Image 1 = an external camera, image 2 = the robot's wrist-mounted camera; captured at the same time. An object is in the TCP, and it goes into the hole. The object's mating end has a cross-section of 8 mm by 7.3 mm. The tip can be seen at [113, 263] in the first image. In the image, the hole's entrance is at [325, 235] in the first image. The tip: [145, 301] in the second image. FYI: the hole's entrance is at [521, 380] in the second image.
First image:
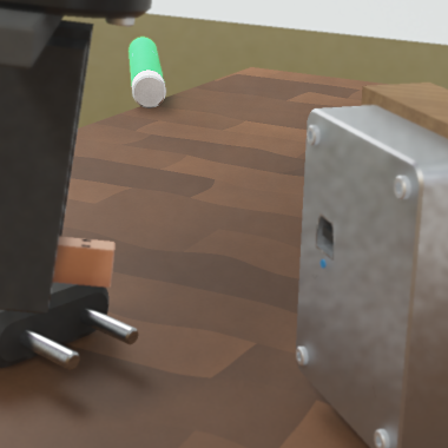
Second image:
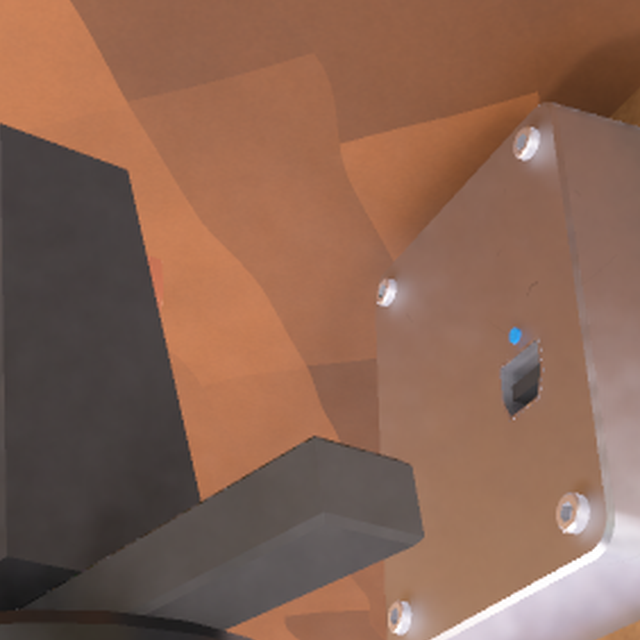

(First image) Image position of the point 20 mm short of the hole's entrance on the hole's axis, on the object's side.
[239, 244]
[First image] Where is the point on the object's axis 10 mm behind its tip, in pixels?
[62, 258]
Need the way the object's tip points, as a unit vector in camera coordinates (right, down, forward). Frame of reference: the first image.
[0.99, 0.10, 0.13]
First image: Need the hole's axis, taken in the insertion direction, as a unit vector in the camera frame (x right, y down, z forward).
[0.94, -0.09, 0.34]
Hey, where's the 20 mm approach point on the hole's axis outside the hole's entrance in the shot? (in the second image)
[372, 344]
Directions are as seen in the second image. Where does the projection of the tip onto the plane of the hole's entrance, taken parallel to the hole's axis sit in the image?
[509, 390]
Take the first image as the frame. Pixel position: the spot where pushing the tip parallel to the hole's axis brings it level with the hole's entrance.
[330, 239]
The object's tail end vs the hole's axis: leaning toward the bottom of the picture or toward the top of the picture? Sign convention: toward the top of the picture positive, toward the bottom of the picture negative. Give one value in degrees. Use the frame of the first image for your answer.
12
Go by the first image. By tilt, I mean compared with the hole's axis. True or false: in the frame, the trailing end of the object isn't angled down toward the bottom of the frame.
True
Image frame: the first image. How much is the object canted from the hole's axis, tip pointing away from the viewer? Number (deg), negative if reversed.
-12
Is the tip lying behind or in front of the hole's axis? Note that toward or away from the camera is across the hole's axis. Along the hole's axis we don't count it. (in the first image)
in front
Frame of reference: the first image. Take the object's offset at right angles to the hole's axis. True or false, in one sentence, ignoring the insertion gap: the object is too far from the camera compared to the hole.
False, it is not too far from the camera.
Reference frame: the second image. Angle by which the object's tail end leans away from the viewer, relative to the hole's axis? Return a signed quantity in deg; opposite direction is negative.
-16
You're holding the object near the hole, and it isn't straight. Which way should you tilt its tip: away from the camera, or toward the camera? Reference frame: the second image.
toward
